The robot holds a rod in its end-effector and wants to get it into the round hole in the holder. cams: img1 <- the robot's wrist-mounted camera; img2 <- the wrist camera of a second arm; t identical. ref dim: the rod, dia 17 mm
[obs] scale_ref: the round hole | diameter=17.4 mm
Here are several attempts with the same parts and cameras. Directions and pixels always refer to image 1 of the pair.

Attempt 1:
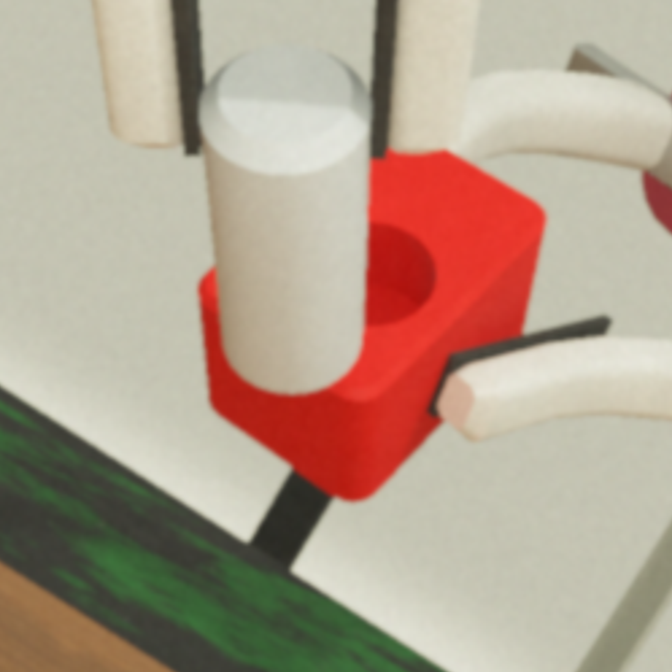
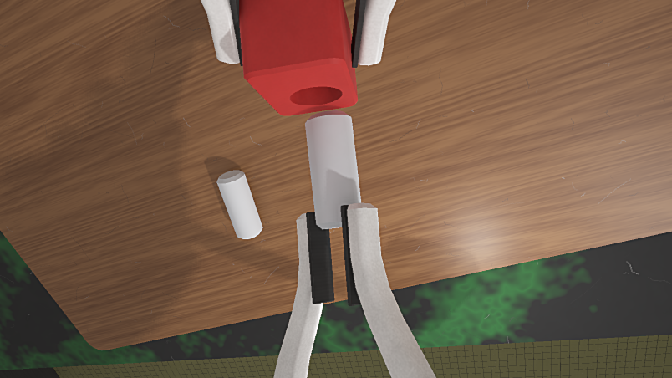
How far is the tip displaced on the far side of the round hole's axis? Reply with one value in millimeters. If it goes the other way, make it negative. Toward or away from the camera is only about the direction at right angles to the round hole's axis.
-13
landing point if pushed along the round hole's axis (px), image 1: (292, 354)
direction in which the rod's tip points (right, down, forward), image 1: [0.01, 0.43, 0.90]

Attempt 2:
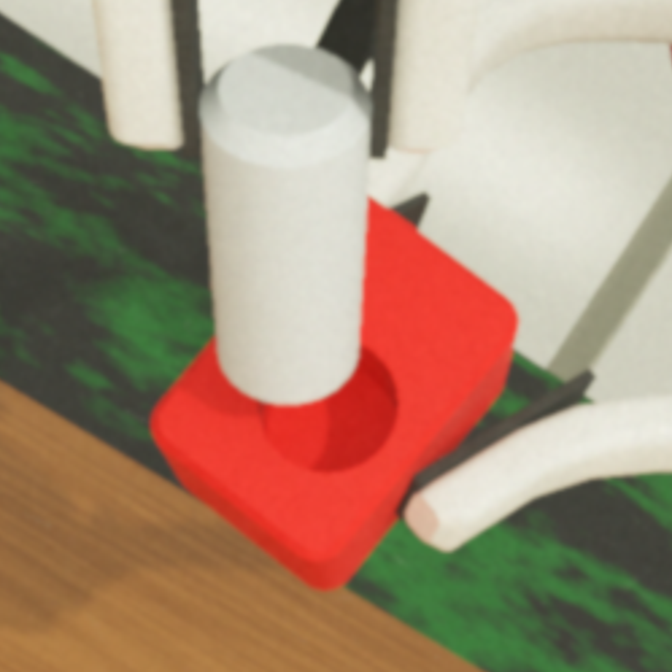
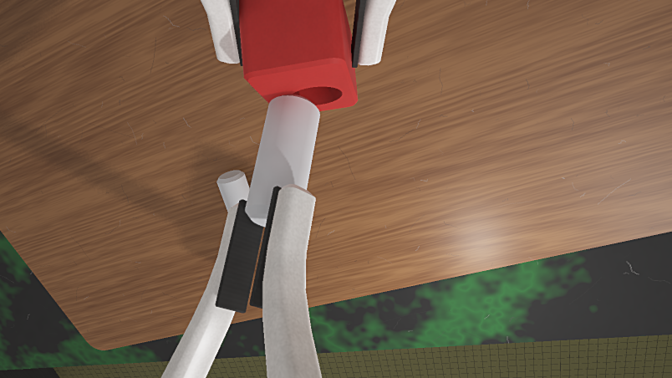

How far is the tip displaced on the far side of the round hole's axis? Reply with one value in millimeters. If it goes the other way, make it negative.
6
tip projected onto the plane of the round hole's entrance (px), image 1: (289, 364)
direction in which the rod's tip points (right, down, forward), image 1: [-0.01, 0.48, 0.87]

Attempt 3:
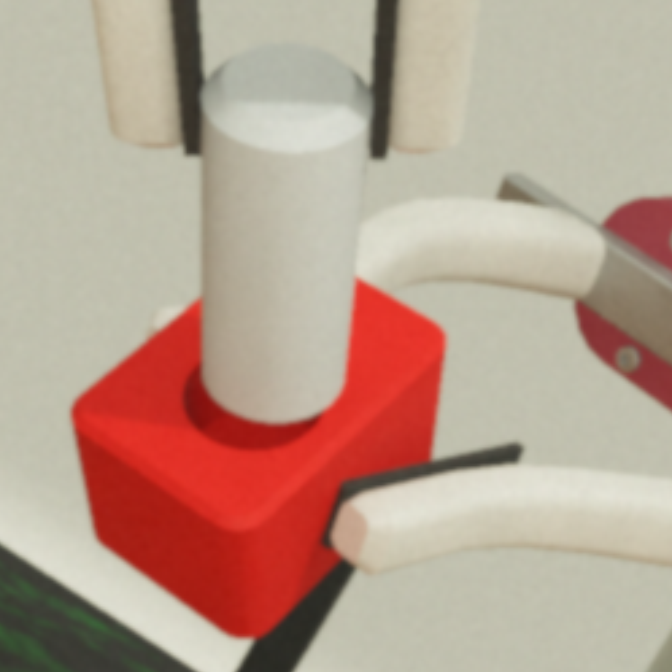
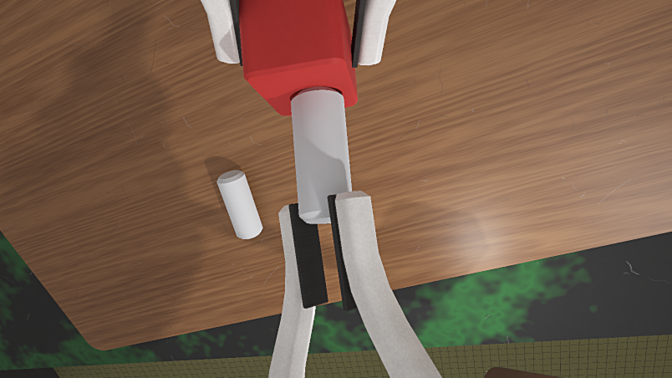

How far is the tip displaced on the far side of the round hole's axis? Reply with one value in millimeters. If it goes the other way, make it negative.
1
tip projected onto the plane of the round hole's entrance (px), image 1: (272, 386)
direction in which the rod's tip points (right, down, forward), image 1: [-0.06, 0.59, 0.81]

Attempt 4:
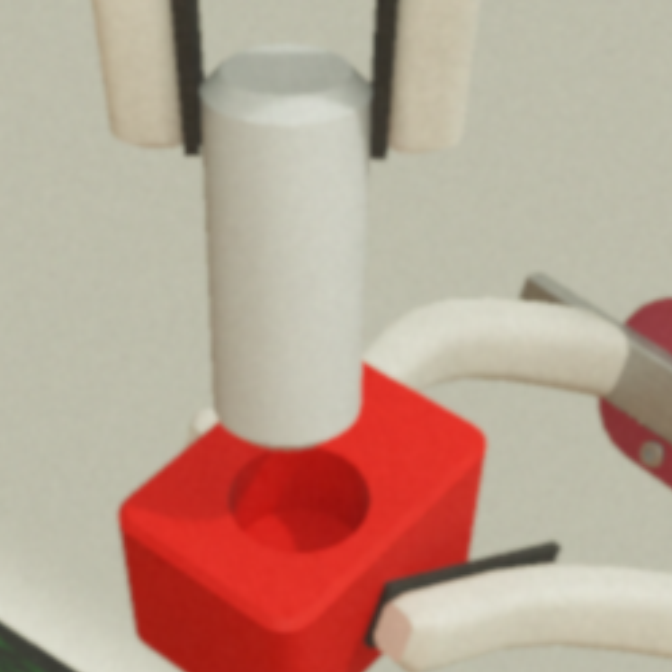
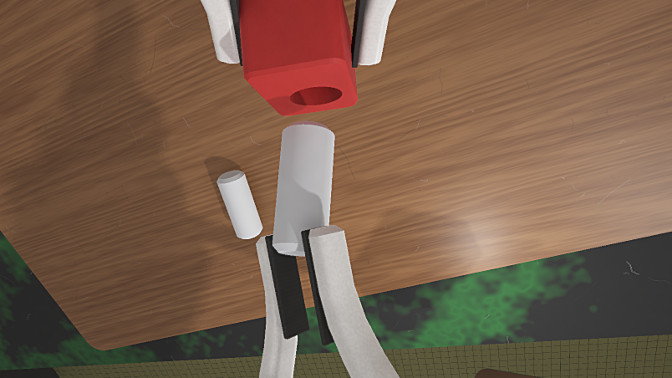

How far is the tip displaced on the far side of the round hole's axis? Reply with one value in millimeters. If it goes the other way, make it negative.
3
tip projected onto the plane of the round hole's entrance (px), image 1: (286, 479)
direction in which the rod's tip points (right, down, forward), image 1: [-0.01, 0.74, 0.67]

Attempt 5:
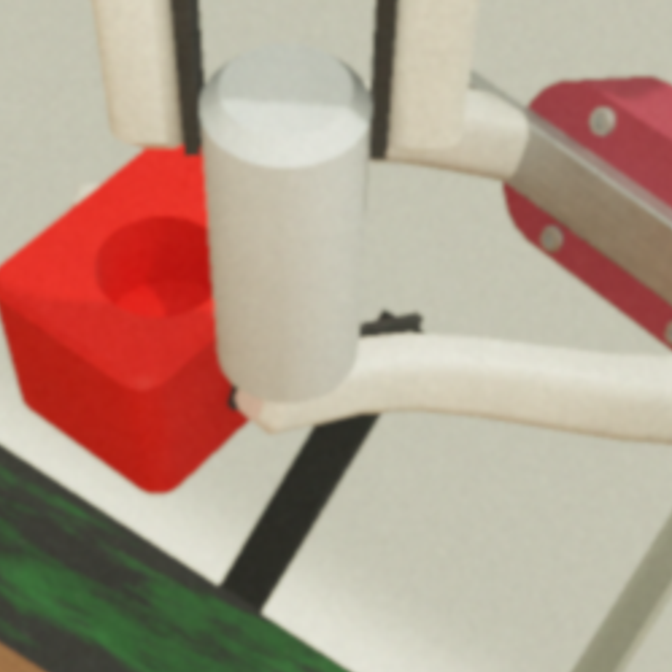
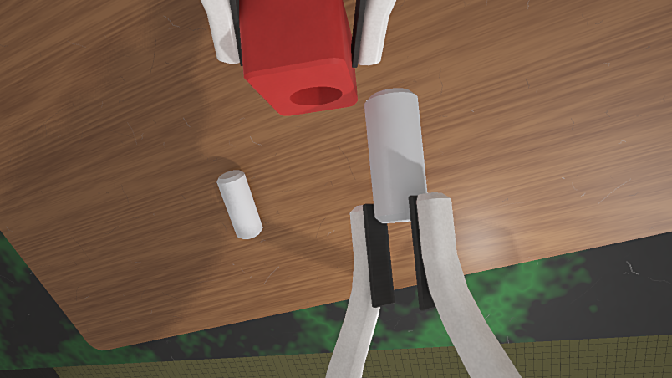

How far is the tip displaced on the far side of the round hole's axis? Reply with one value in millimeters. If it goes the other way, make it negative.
-18
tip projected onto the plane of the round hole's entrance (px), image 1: (288, 371)
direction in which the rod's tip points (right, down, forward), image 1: [-0.01, 0.48, 0.87]

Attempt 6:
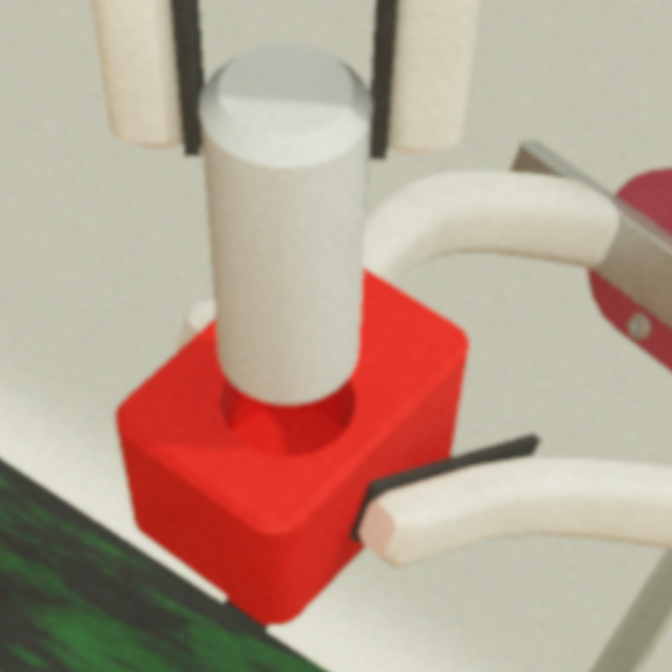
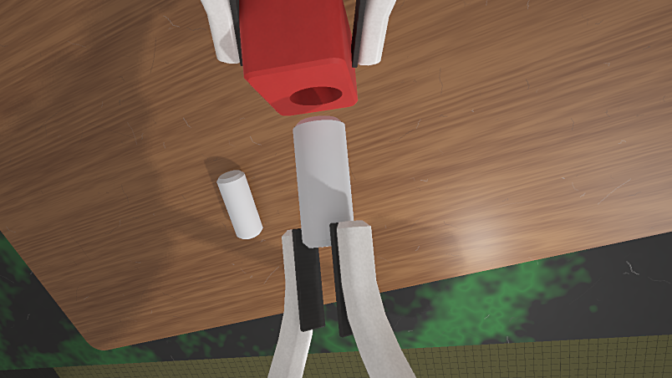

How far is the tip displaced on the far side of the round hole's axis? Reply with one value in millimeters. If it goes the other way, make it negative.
0
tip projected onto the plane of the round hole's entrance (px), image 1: (288, 400)
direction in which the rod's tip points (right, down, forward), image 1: [-0.01, 0.48, 0.87]
